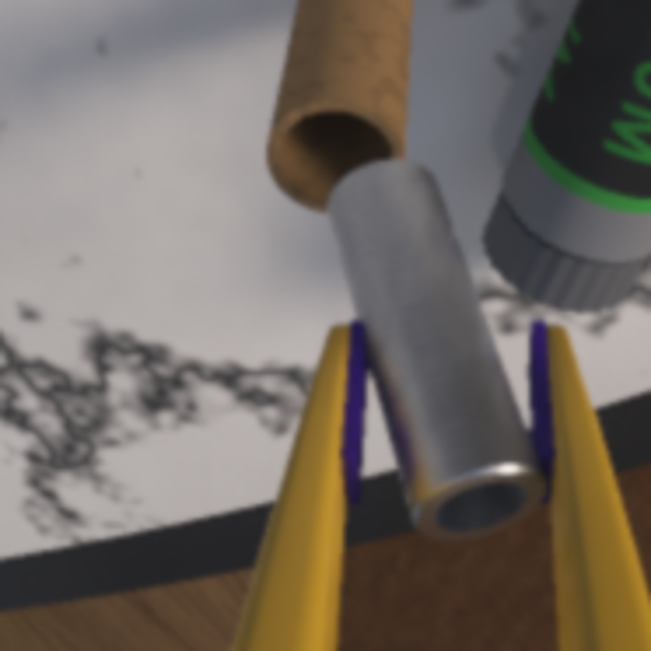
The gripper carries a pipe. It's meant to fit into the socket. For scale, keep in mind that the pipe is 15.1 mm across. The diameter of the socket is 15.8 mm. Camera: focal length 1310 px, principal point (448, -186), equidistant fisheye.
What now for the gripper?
Tilt the pipe's back end 15.6 deg to the left and 8.7 deg toward the viewer, pivoting on its leading end. Shift the pipe 7 mm to the left and 1 mm away from the viewer. Then slide it straight in.
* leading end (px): (383, 200)
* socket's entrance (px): (335, 159)
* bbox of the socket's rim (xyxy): [278, 112, 391, 204]
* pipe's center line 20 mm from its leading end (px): (419, 316)
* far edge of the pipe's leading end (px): (377, 239)
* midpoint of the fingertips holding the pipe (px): (447, 345)
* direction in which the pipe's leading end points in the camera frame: [-0.25, -0.49, 0.84]
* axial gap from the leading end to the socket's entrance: 10 mm
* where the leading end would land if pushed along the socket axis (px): (386, 159)
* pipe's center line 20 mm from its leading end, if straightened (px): (376, 299)
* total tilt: 17.8 deg
